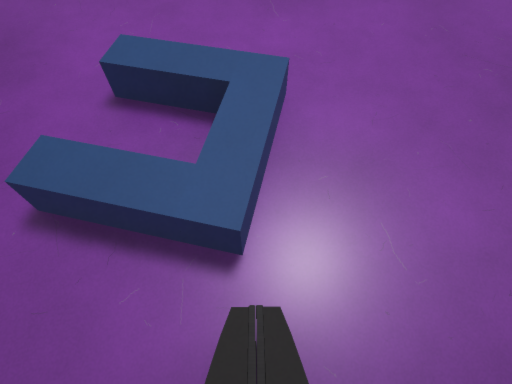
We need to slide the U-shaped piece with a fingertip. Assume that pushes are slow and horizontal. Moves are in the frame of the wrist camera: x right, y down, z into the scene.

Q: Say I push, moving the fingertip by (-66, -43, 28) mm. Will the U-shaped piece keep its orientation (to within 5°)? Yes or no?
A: No
